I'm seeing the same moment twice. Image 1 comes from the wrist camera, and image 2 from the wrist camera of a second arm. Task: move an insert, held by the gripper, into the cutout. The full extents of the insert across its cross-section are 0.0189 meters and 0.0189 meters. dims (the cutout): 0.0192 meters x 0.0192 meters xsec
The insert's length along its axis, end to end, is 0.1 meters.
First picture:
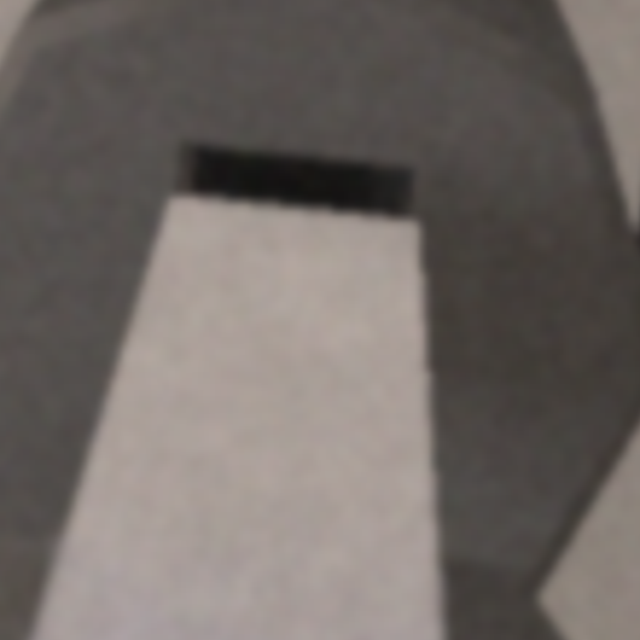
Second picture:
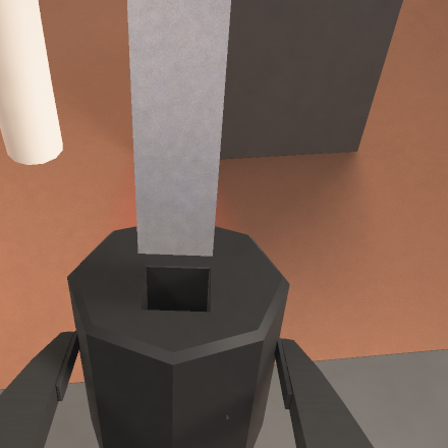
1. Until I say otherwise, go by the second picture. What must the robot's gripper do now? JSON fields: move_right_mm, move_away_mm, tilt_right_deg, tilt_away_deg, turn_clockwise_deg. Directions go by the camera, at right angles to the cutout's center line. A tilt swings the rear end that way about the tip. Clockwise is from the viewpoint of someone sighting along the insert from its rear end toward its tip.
{"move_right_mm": 0.0, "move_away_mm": 0.0, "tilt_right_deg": 0, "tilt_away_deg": 0, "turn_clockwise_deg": 0}
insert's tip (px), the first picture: [281, 328]
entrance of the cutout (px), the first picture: [287, 269]
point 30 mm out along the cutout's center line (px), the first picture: [278, 367]
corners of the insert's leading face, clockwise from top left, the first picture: [171, 196], [417, 222], [389, 457], [148, 431]
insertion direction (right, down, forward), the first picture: [0.04, -0.24, 0.97]
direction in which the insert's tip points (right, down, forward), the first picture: [0.04, -0.24, 0.97]
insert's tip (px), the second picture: [176, 233]
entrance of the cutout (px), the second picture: [176, 287]
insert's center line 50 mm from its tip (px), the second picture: [180, 31]
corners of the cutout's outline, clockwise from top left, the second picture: [146, 265], [209, 267], [209, 310], [140, 308]
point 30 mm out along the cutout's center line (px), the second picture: [177, 197]
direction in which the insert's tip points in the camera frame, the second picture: [-0.02, 0.75, 0.66]
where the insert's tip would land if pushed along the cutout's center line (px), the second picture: [176, 287]
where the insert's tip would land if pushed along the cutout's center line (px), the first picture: [287, 270]
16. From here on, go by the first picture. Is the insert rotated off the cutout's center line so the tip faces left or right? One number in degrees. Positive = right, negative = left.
0
